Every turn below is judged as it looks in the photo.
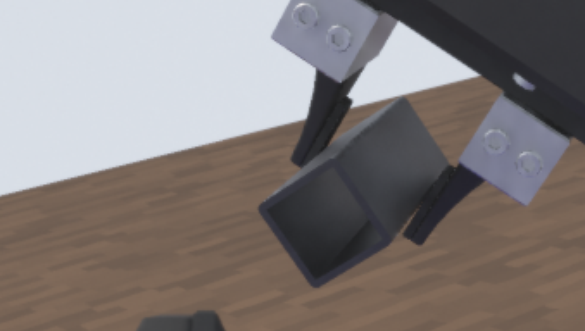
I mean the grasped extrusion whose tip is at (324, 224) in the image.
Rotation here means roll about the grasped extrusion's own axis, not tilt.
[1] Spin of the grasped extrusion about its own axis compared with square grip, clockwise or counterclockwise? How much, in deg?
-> Clockwise, 24°
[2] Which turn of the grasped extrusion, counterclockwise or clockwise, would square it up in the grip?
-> Counterclockwise
